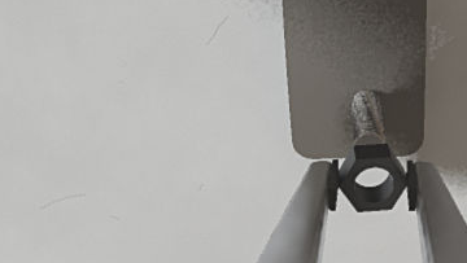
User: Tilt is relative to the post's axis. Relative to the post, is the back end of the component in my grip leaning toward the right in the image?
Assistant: Yes
